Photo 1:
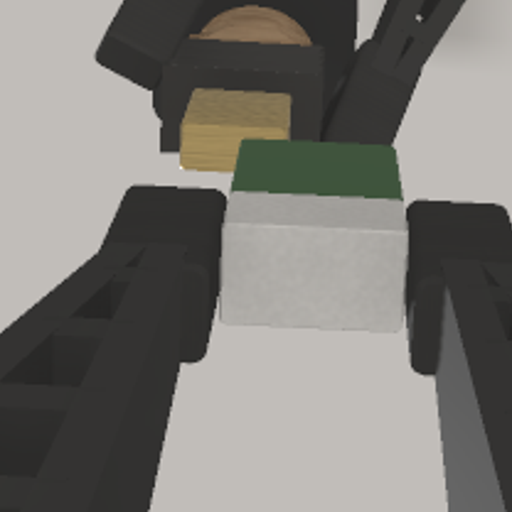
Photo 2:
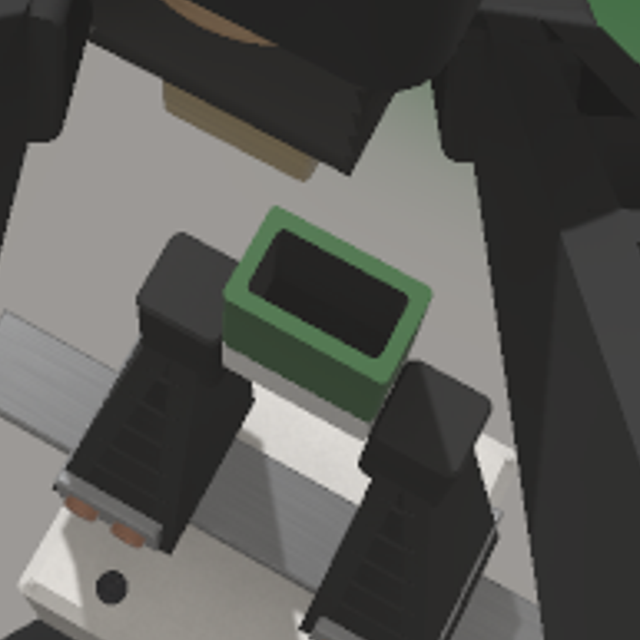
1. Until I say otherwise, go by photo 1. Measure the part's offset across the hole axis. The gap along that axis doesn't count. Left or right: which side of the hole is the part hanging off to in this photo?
left
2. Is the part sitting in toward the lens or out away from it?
out
